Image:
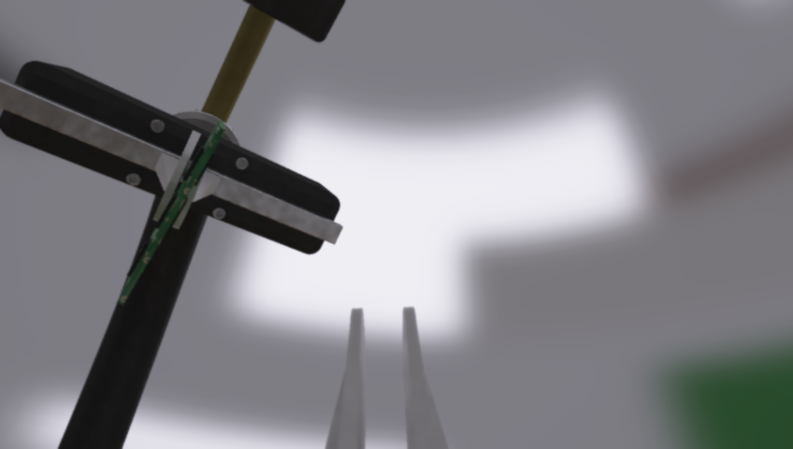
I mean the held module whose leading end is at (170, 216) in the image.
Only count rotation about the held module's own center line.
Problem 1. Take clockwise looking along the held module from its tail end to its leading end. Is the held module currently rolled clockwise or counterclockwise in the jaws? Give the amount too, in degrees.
counterclockwise, 5 deg
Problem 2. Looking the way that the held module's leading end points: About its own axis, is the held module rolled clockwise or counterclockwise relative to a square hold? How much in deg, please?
counterclockwise, 5 deg
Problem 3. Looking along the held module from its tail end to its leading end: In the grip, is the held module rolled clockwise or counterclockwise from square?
counterclockwise
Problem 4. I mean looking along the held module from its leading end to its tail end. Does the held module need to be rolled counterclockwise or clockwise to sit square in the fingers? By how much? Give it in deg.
counterclockwise, 5 deg
